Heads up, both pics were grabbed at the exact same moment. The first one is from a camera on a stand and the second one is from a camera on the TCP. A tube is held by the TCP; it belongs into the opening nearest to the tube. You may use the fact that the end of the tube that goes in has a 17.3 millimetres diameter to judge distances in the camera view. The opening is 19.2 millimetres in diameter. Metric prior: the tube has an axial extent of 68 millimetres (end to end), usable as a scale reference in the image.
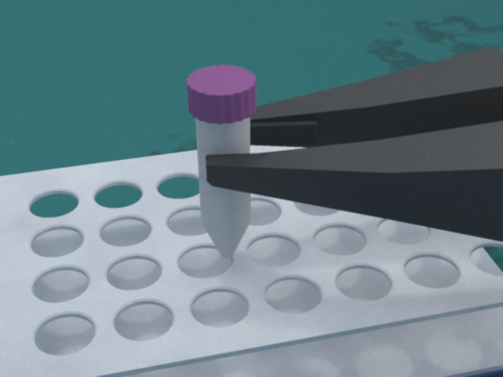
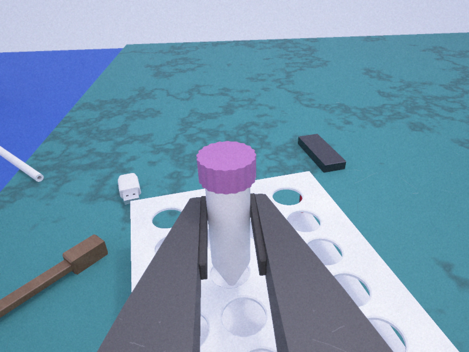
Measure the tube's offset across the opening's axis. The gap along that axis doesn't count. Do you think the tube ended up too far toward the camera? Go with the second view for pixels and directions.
Yes
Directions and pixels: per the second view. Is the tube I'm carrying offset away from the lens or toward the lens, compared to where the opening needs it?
It's offset toward the lens.
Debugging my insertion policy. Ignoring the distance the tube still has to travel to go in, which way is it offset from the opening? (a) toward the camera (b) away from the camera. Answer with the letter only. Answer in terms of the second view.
a
